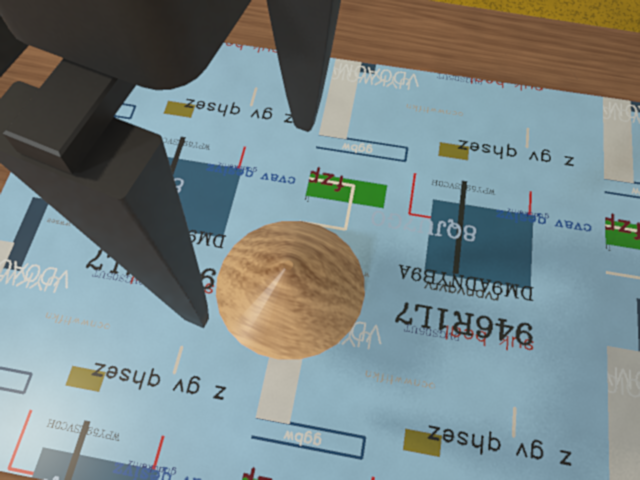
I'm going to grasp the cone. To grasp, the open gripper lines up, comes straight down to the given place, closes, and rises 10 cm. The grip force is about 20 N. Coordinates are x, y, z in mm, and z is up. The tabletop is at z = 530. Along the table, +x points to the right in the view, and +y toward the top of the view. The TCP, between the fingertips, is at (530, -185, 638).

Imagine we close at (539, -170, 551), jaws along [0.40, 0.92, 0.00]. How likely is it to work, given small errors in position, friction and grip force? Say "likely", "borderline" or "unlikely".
unlikely
